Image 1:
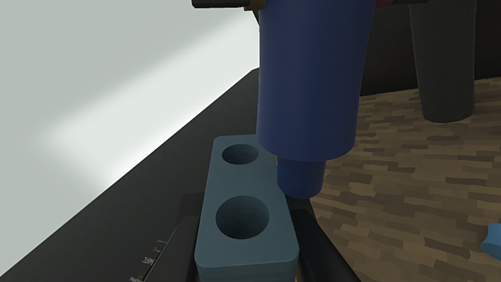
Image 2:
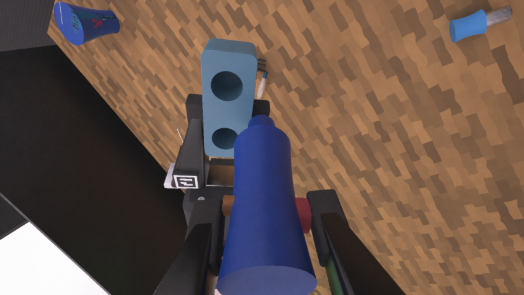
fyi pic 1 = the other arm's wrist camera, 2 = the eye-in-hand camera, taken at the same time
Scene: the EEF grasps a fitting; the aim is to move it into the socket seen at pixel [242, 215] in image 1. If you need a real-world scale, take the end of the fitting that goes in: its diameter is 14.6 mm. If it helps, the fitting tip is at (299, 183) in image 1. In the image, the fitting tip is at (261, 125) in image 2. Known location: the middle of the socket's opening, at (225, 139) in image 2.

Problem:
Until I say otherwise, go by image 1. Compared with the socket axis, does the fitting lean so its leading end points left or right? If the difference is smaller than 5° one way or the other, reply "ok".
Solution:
ok
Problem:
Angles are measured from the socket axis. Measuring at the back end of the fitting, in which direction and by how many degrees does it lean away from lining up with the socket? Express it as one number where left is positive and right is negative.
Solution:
+1.6°
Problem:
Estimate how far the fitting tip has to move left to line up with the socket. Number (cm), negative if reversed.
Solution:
1.7
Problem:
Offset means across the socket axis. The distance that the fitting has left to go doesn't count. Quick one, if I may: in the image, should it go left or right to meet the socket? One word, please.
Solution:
left
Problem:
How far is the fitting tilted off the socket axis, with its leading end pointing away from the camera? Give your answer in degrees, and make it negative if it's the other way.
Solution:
1.5
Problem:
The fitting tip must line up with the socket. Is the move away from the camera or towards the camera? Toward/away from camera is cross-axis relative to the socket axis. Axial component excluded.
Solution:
towards
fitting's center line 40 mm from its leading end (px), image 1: (309, 57)
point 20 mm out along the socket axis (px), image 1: (239, 156)
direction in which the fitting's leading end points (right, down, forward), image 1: [0.05, 0.86, 0.51]
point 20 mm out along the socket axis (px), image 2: (222, 163)
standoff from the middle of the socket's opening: 0.0 cm
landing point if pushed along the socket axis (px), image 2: (261, 125)
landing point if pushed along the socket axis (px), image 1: (299, 184)
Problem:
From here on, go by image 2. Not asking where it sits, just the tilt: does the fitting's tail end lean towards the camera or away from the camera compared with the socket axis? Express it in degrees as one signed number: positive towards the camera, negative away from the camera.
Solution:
-1.0
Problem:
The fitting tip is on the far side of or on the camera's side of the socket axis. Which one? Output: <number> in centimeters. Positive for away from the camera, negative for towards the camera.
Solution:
-1.0
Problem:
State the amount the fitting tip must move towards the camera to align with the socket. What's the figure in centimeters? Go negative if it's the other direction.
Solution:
-1.0
